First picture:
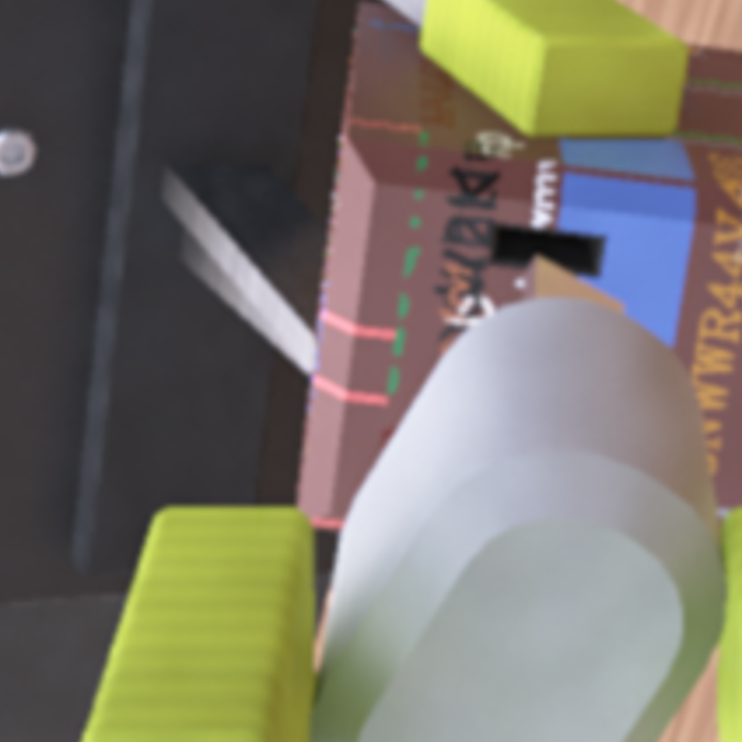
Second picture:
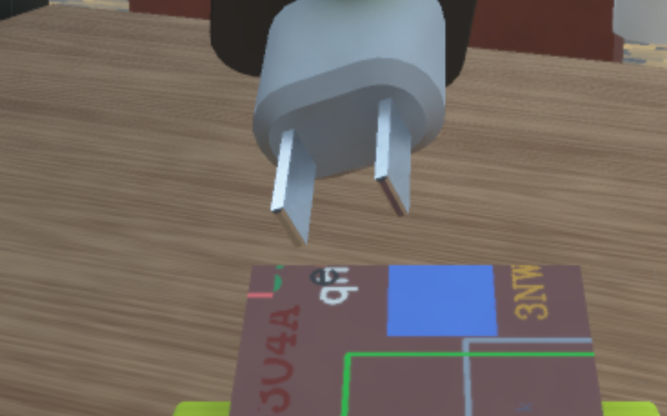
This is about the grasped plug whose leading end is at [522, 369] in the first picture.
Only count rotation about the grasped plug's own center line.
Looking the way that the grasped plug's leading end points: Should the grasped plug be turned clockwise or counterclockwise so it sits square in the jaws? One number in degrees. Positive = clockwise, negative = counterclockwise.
-30
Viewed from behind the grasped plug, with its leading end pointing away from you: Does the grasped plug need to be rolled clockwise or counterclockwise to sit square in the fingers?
Counterclockwise
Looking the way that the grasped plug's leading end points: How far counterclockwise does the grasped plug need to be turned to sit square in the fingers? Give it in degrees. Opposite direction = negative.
30
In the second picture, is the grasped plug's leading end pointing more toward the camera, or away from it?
Toward
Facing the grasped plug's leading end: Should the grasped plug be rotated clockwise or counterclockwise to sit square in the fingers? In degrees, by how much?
30 deg clockwise
